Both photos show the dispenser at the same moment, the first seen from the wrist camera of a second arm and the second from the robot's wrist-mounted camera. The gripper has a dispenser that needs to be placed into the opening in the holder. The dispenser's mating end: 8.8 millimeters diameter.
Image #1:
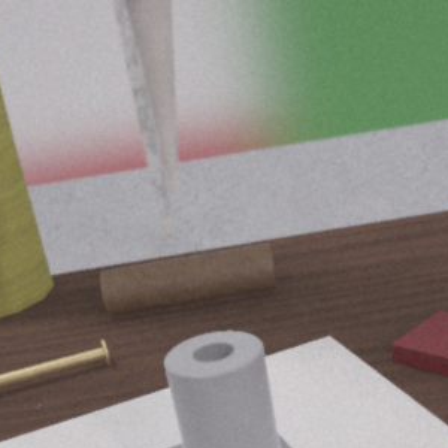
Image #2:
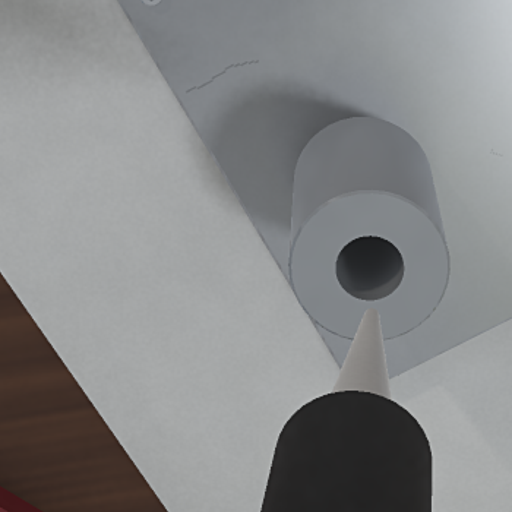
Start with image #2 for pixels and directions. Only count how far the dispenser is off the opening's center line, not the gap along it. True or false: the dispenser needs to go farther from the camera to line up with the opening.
True
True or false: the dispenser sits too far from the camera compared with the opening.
False
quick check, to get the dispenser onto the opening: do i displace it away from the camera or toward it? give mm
away from the camera, 9.2 mm
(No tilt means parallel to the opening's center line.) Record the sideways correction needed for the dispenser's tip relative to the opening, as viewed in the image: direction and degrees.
Left, 4°
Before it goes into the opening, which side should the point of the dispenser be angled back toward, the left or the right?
It should be angled back toward the left.
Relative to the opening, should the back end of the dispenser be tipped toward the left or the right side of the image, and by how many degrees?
Toward the right side, 4 degrees
